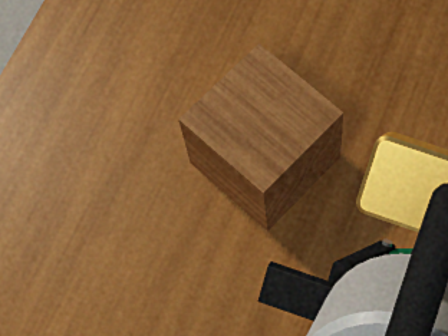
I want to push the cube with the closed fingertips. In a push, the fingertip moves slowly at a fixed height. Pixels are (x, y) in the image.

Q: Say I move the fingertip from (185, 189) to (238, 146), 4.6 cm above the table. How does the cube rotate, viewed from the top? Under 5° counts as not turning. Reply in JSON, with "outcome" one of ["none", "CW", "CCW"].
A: {"outcome": "none"}
